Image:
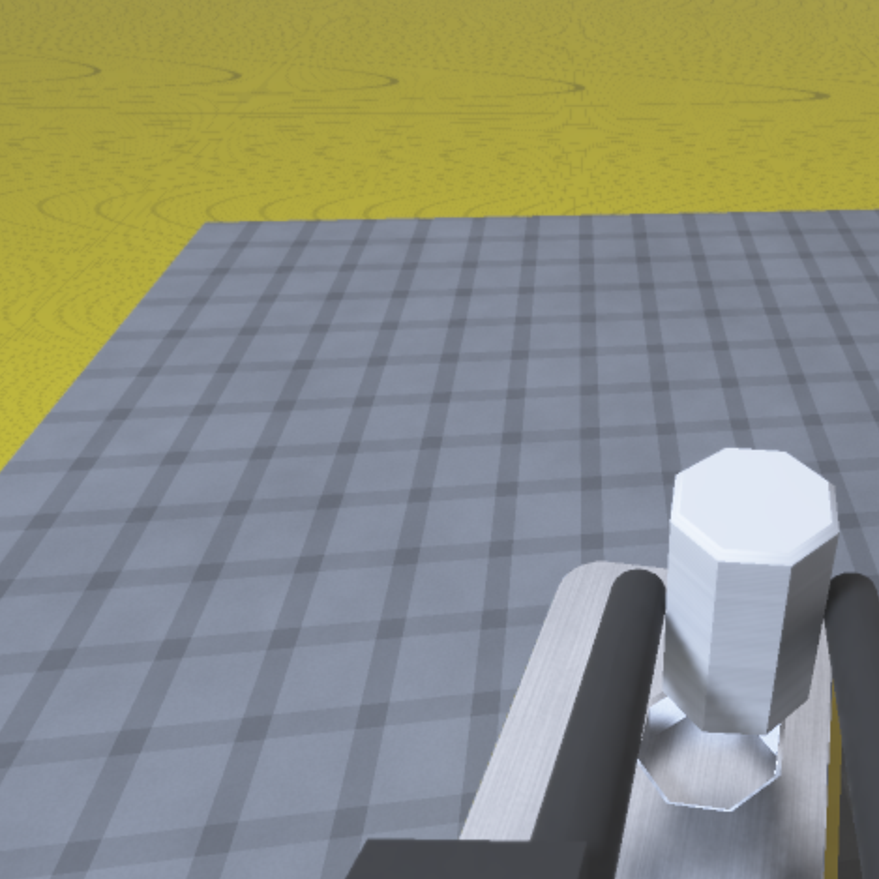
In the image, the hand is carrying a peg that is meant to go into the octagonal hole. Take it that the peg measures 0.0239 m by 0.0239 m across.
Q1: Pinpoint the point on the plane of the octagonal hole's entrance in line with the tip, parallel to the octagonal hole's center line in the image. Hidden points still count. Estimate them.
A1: [731, 739]

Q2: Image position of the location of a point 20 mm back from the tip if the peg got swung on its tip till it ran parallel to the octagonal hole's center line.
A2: [740, 591]

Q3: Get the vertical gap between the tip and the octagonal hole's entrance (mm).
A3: 18.0

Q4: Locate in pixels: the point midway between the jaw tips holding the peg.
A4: [744, 594]

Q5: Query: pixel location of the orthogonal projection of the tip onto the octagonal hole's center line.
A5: [713, 672]

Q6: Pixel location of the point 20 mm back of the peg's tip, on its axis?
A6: [745, 591]

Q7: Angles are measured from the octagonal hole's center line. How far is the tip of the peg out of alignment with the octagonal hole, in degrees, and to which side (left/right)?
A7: 2 degrees, left

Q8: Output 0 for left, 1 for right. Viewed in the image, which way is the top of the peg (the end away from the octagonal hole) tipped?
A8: 1

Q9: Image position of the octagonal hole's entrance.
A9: [710, 737]

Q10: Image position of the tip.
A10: [735, 674]

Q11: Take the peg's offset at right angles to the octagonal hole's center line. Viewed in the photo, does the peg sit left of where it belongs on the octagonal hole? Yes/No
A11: No
